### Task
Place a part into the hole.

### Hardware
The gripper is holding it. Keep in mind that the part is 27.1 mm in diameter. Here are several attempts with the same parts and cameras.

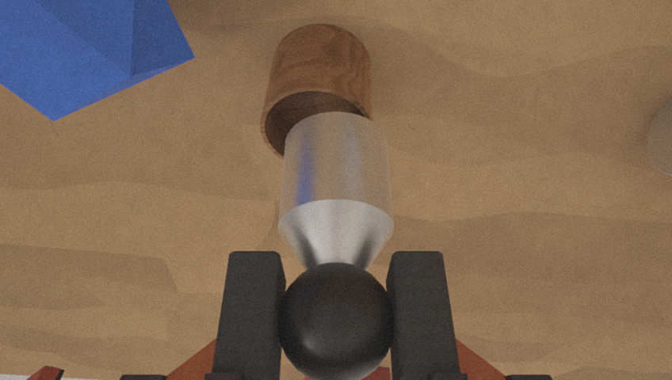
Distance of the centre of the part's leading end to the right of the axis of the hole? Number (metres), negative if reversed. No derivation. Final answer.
0.0055

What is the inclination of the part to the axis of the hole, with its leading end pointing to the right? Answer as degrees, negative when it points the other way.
-2

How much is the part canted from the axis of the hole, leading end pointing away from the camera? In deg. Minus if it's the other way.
-5

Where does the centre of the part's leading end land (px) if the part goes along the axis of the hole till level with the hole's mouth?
[336, 136]

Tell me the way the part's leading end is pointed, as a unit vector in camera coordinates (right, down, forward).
[0.00, -0.83, 0.56]

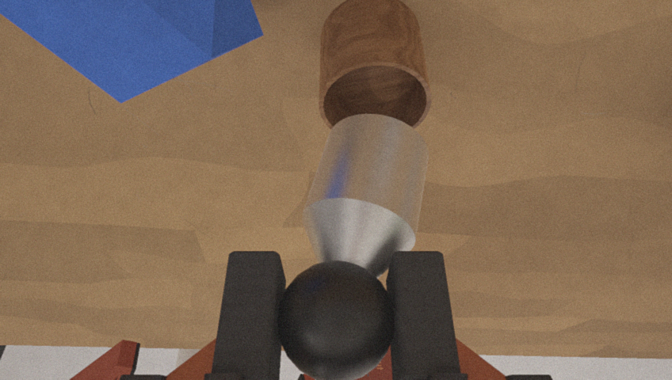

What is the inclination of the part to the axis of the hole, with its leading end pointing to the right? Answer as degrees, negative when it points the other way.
13

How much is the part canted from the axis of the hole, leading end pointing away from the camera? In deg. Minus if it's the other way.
2

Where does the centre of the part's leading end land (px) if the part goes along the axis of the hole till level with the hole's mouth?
[375, 117]

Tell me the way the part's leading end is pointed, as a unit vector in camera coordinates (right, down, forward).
[0.24, -0.80, 0.55]
